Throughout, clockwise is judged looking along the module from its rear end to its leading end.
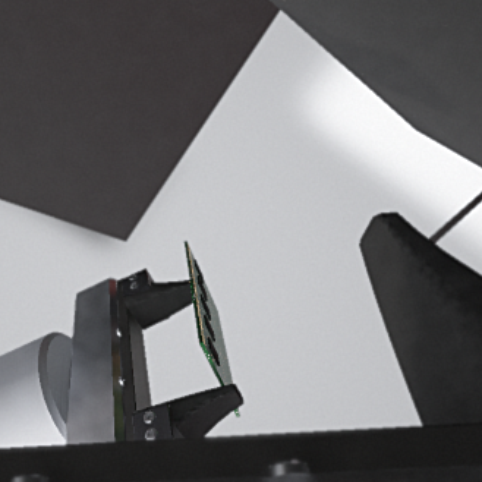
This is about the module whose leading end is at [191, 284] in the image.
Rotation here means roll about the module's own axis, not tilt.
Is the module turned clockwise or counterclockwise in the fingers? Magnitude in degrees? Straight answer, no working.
Counterclockwise, 5.0°
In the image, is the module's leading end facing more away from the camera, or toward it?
Toward
